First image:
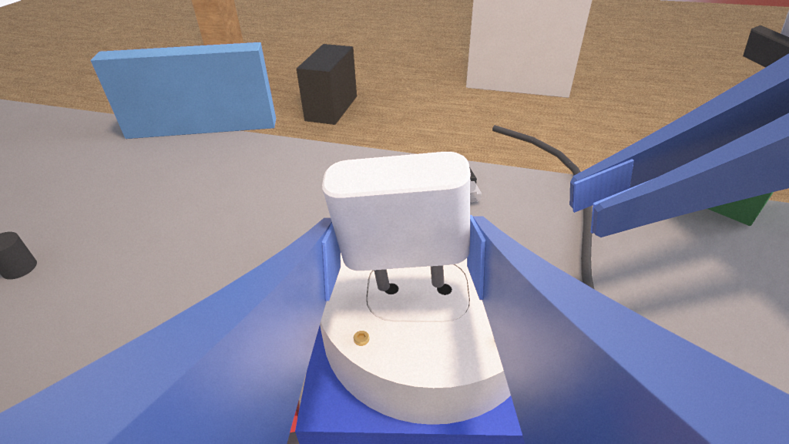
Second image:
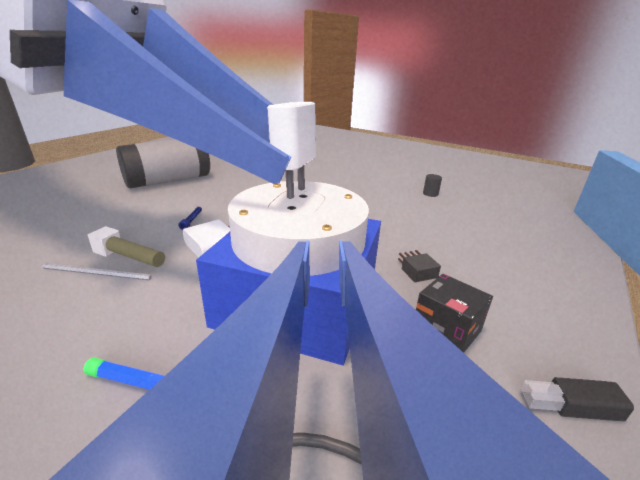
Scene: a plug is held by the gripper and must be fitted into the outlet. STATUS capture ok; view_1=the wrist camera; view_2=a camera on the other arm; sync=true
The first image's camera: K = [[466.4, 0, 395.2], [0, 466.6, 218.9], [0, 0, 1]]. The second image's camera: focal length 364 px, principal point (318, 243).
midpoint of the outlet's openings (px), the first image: (417, 289)
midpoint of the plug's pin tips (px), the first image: (410, 285)
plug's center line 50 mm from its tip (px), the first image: (395, 173)
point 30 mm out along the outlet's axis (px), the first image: (419, 225)
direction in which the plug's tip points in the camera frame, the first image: [0.11, 0.71, 0.70]
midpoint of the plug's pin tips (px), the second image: (296, 193)
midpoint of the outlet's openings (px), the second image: (297, 201)
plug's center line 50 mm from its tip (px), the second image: (292, 105)
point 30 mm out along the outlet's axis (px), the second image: (297, 152)
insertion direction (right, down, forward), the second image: [-0.03, 0.87, 0.50]
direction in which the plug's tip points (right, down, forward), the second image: [0.01, 0.92, 0.40]
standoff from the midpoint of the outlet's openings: 4.1 mm
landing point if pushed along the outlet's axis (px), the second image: (296, 199)
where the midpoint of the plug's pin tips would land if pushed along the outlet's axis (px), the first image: (410, 293)

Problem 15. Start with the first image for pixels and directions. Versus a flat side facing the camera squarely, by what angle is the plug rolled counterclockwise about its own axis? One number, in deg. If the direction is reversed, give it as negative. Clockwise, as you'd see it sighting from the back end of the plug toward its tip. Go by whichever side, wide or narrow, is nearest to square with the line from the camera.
-5

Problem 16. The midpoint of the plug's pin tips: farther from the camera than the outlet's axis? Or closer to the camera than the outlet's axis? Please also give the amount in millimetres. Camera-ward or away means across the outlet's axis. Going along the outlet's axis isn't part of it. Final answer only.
closer, 1.9 mm

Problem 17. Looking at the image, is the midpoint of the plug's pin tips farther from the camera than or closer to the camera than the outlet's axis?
closer

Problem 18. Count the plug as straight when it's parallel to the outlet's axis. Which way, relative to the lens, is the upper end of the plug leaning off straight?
Toward the lens

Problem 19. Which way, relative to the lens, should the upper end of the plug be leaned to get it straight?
Away from the lens

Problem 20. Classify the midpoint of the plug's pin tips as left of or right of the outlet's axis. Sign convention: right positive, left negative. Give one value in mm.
-2.5

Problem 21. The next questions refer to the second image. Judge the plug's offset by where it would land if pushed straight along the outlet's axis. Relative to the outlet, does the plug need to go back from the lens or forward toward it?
Forward toward the lens, 3.0 mm.
